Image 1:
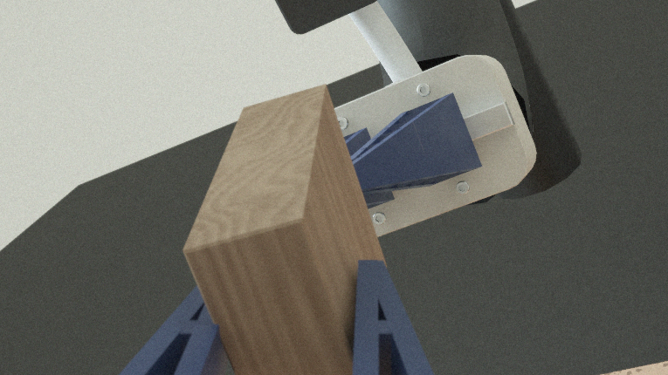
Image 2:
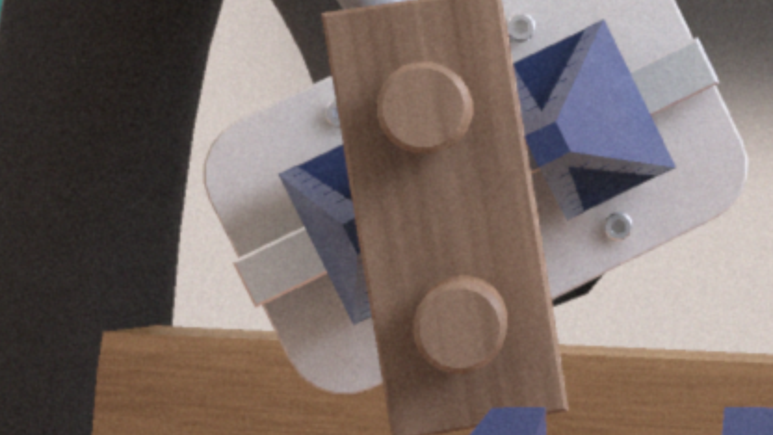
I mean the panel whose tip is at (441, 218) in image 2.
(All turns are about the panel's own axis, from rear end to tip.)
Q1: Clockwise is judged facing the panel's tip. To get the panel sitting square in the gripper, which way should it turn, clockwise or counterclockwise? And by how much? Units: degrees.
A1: 17° counterclockwise

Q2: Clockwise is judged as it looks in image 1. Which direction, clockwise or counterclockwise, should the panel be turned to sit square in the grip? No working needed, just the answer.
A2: clockwise
